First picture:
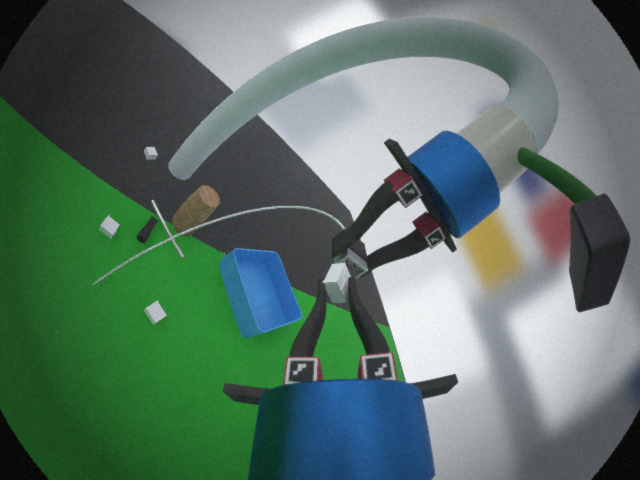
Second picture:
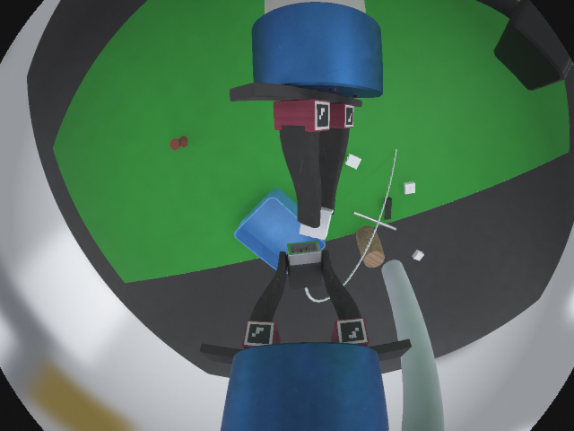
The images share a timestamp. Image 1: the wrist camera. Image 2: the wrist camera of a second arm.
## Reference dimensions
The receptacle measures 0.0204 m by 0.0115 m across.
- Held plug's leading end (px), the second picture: [313, 235]
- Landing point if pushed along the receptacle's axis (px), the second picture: [313, 244]
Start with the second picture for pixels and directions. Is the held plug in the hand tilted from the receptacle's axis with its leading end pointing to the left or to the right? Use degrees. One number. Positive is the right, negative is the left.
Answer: -12
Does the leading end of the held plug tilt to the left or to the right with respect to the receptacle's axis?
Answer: Left
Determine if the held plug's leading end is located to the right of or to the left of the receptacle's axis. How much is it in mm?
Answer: 7.7 mm right
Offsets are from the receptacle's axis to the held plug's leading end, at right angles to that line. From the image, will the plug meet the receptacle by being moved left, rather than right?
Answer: Yes
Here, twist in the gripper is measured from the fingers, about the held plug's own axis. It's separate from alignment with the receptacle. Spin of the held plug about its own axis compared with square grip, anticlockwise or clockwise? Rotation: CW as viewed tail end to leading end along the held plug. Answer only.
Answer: Anticlockwise
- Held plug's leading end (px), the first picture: [342, 272]
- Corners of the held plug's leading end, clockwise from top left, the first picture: [332, 263], [345, 262], [352, 281], [340, 282]
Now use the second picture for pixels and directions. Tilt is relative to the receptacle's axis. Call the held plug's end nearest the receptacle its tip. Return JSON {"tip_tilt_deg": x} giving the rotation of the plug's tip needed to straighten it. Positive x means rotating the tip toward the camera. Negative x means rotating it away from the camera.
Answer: {"tip_tilt_deg": -13}
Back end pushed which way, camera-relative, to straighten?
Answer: Toward the camera.
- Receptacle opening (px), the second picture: [303, 247]
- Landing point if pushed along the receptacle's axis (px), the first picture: [342, 265]
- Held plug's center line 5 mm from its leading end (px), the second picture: [314, 229]
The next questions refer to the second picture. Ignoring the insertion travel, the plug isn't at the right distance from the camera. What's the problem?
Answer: It's too far from the camera.
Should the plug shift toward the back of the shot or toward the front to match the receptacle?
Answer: Toward the front
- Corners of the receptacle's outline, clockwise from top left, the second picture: [290, 244], [315, 242], [318, 250], [291, 253]
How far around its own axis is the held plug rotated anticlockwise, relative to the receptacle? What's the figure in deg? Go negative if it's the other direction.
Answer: -23
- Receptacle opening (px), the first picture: [351, 268]
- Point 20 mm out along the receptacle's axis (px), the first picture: [353, 286]
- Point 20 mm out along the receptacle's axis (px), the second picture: [302, 224]
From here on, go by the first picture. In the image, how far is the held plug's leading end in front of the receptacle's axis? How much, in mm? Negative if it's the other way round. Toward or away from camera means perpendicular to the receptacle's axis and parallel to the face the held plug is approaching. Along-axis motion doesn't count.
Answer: 4.6
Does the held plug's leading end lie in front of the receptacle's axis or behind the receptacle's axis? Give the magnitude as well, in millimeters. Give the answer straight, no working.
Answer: 4.6 mm in front
